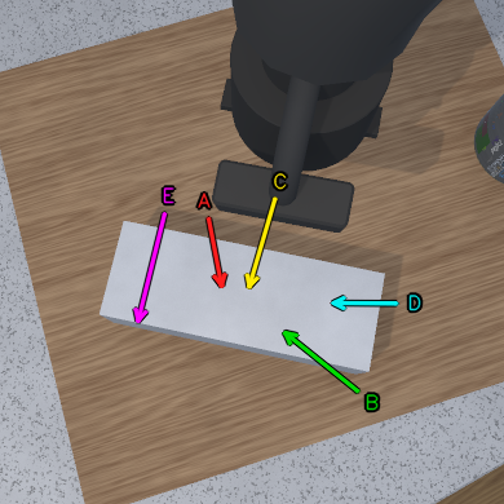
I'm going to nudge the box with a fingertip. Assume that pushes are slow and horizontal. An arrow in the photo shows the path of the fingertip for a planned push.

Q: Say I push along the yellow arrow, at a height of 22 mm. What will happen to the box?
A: It slides along with almost no turn.
